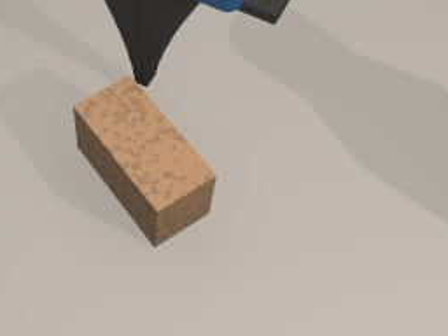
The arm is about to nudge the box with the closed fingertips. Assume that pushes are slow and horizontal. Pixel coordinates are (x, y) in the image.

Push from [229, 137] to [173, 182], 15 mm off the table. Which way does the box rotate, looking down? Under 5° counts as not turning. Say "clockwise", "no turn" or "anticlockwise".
clockwise

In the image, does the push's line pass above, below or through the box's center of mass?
Below it

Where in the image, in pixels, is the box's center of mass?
[142, 160]

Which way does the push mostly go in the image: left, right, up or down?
left
